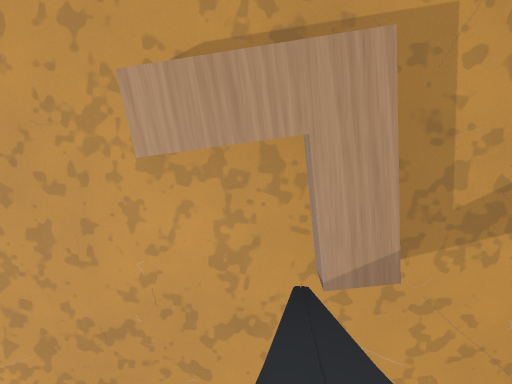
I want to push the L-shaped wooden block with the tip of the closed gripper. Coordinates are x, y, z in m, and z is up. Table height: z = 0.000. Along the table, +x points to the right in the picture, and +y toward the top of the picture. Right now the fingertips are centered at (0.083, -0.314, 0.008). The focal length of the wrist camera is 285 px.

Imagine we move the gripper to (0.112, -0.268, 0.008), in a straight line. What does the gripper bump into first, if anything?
The L-shaped wooden block
